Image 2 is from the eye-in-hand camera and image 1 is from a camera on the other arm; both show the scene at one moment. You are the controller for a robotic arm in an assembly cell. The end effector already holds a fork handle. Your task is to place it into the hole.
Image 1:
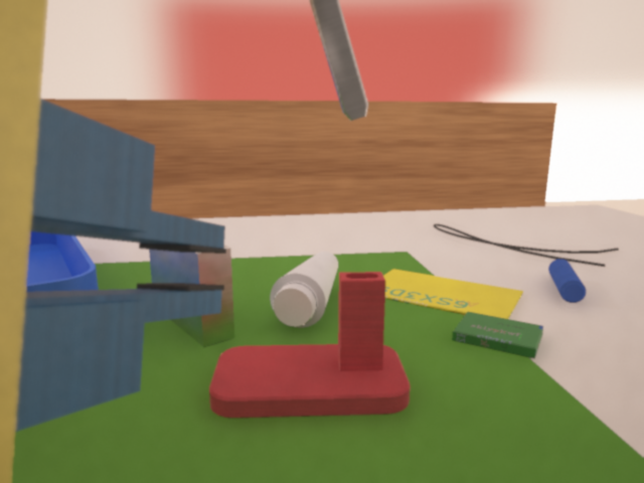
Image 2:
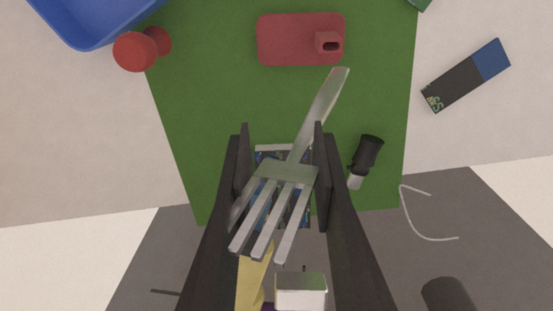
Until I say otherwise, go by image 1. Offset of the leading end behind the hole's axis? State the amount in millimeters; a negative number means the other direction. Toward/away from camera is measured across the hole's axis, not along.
-1.5
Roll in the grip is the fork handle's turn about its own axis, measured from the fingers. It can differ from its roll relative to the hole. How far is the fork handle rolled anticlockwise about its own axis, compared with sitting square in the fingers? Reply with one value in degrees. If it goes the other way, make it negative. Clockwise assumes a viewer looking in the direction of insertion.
0
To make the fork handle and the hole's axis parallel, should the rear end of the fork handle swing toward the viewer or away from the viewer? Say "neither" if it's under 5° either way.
neither
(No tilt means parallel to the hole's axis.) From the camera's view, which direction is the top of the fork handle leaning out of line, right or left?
Left
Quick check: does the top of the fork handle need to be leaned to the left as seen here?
No.
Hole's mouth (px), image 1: (361, 275)
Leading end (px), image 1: (358, 118)
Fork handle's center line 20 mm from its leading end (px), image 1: (343, 67)
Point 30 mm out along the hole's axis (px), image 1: (363, 206)
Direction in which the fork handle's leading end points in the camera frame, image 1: [0.31, 0.91, 0.27]
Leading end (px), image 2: (341, 67)
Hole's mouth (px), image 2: (331, 46)
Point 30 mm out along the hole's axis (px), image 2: (337, 54)
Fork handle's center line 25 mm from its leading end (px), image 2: (335, 79)
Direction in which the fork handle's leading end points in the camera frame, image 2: [0.31, -0.50, 0.81]
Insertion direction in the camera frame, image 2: [0.00, -0.50, 0.87]
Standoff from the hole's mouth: 65.3 mm
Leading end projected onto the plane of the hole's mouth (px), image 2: (327, 47)
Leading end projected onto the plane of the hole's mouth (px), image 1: (355, 276)
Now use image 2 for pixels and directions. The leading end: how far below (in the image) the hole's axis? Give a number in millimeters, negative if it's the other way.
1.2
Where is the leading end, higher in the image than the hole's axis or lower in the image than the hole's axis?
Lower
